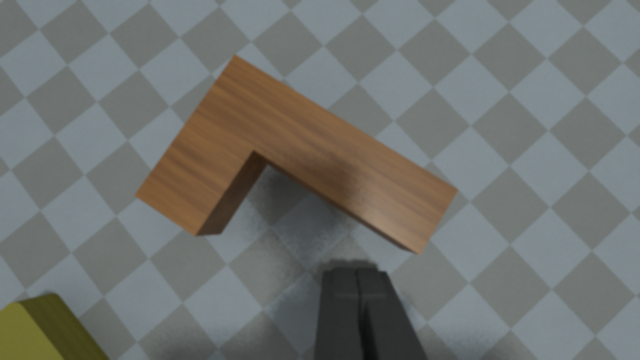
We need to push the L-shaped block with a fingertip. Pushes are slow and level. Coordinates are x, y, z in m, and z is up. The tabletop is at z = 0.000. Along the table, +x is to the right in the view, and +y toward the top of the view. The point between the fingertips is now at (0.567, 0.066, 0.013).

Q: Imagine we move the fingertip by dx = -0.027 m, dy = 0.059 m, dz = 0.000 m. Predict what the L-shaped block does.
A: It slides, and turns counterclockwise by about 30° (seen from above).
